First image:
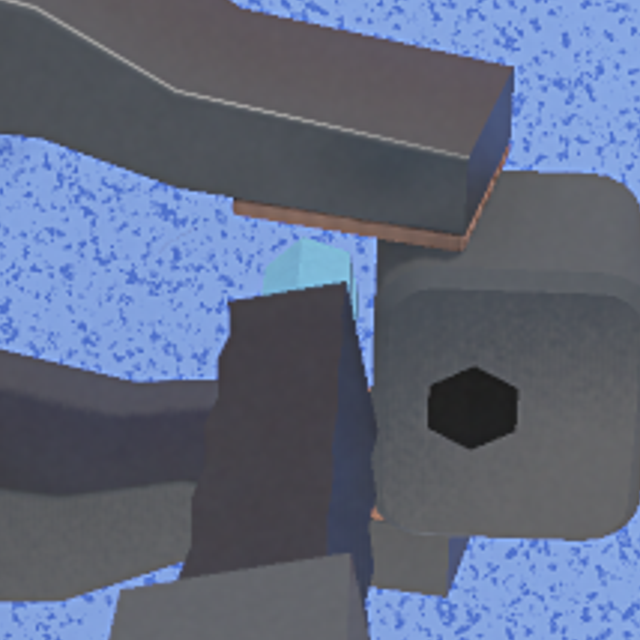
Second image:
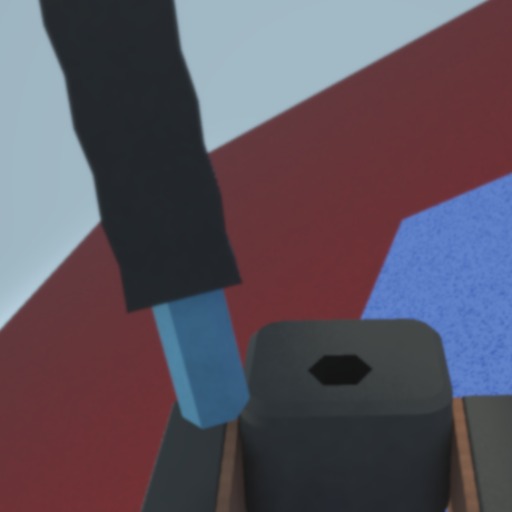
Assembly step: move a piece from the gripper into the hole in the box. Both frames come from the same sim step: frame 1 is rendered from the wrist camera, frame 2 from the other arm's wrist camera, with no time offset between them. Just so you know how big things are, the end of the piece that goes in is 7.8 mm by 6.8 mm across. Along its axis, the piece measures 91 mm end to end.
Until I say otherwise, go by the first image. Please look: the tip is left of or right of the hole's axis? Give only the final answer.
left

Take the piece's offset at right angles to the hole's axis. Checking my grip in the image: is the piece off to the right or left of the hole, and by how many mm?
Left, 13.4 mm

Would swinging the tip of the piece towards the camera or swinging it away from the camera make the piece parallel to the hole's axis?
towards

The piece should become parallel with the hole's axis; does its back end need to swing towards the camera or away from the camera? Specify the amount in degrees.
away, 9°

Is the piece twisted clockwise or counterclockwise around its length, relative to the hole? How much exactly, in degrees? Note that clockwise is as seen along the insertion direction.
counterclockwise, 12°

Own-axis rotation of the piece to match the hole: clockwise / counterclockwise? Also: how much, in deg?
clockwise, 12°

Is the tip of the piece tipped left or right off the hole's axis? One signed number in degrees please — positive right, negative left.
0

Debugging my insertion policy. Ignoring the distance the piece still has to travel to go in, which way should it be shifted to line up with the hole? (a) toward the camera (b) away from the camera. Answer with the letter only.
b
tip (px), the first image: (312, 280)
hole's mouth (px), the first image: (472, 408)
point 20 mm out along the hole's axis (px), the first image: (475, 560)
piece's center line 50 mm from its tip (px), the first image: (279, 603)
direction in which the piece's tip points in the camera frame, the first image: [0.03, -0.32, 0.95]
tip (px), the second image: (217, 409)
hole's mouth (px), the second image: (340, 369)
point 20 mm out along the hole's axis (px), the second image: (337, 228)
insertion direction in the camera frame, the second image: [0.01, 0.94, 0.33]
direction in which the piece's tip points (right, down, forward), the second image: [0.17, 0.93, 0.32]
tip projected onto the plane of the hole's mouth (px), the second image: (218, 433)
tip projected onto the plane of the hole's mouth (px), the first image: (314, 258)
